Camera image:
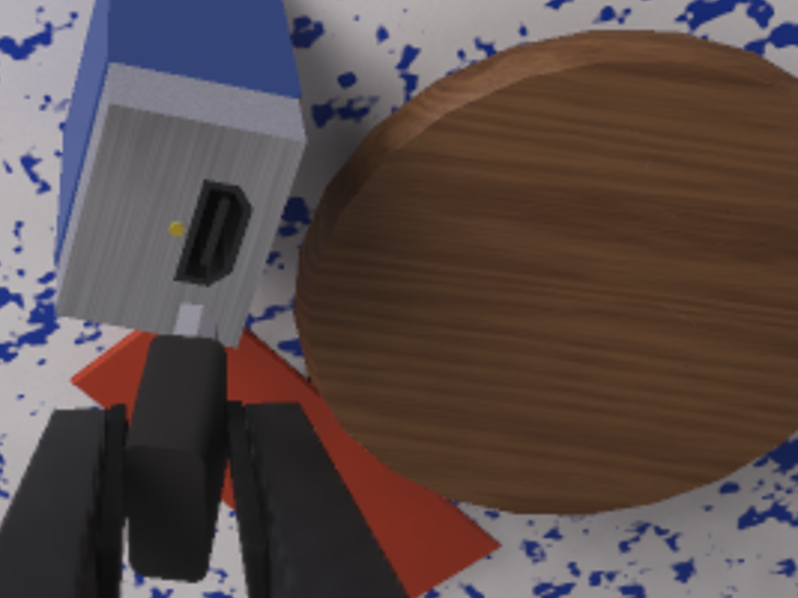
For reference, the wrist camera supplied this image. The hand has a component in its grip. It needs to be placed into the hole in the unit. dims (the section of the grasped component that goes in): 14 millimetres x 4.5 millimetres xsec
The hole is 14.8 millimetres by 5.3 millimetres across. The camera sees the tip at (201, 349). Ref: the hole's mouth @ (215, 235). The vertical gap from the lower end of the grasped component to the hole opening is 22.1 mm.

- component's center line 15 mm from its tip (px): (182, 434)
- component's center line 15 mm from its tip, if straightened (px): (206, 436)
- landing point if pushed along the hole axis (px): (193, 241)
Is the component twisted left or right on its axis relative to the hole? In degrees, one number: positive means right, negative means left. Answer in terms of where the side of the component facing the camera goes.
-16
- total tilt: 10 degrees
